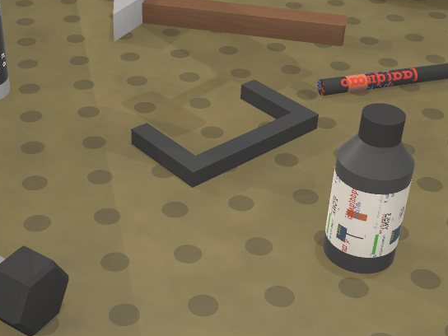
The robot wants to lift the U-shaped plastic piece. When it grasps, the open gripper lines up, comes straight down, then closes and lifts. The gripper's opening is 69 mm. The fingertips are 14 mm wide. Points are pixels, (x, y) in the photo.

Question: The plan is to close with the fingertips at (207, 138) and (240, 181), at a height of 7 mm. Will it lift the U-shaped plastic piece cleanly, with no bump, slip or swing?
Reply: Yes
